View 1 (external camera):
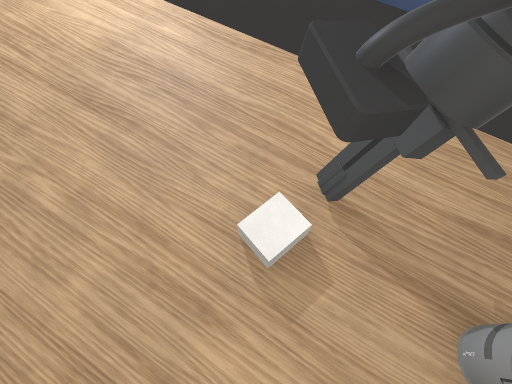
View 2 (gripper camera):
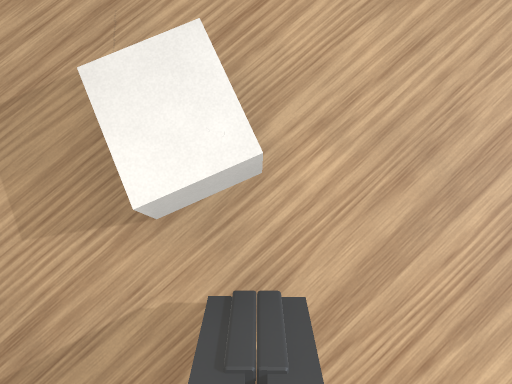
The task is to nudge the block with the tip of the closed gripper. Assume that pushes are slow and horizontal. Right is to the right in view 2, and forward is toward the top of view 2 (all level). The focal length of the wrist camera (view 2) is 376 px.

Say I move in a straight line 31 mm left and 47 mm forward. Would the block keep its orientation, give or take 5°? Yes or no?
No

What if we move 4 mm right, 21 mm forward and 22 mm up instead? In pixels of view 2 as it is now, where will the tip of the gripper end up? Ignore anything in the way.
(271, 241)

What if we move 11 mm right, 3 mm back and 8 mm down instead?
(290, 318)

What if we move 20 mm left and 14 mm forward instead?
(194, 266)
